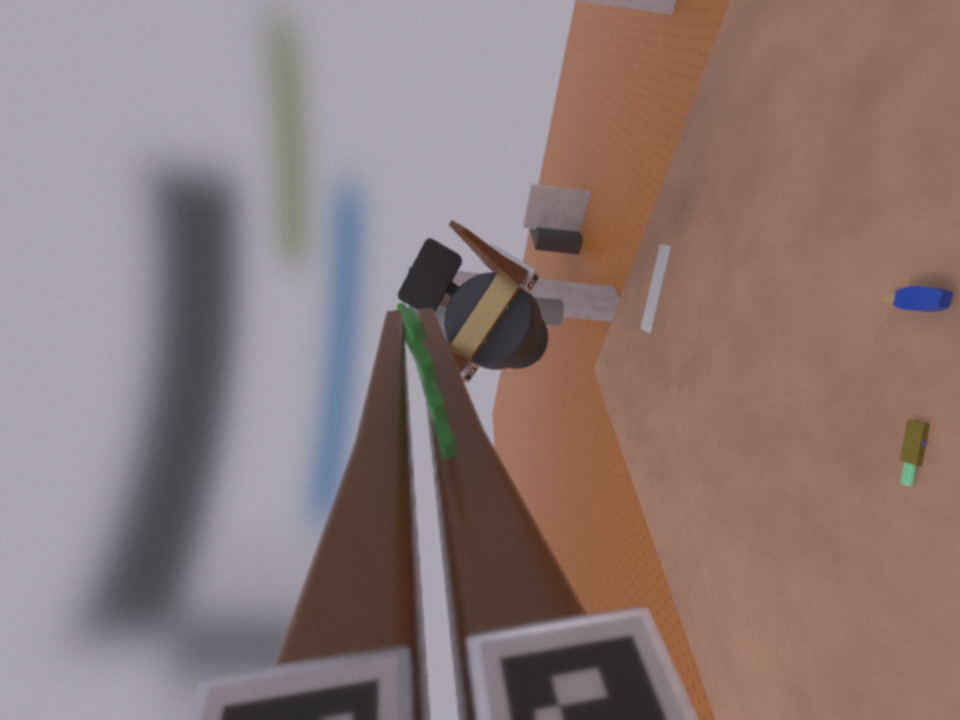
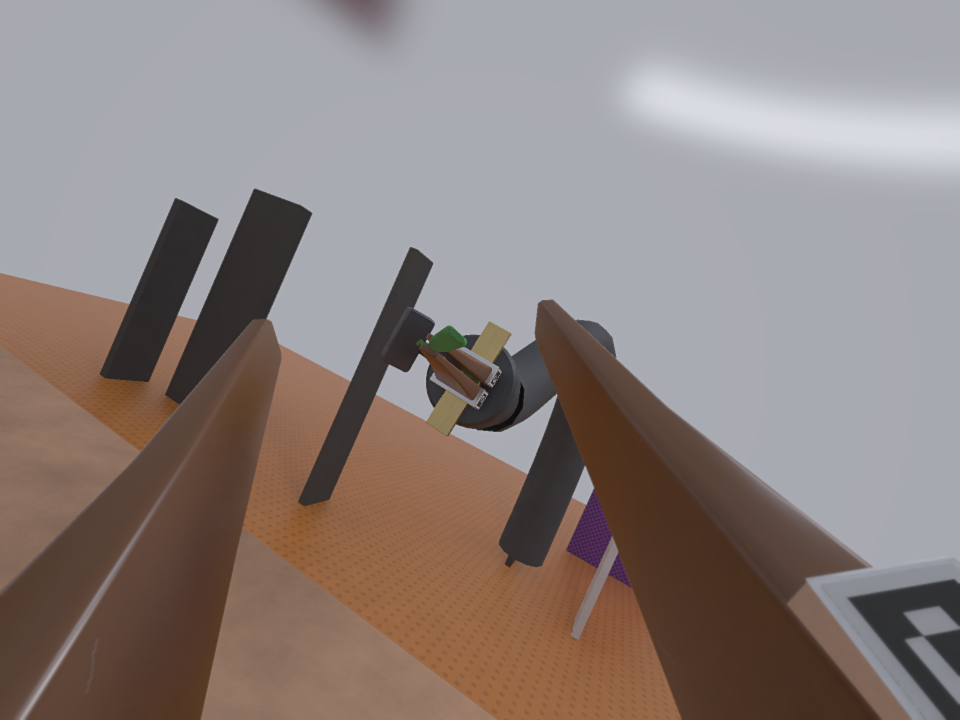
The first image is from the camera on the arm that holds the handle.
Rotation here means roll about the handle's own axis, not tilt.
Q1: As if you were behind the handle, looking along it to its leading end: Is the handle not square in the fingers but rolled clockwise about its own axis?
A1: No

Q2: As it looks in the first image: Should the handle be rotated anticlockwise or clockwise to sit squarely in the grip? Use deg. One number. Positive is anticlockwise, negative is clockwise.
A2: -10

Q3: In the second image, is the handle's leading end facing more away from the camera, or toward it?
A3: Toward

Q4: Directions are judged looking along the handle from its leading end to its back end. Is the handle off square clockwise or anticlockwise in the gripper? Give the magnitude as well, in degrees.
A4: 10° clockwise
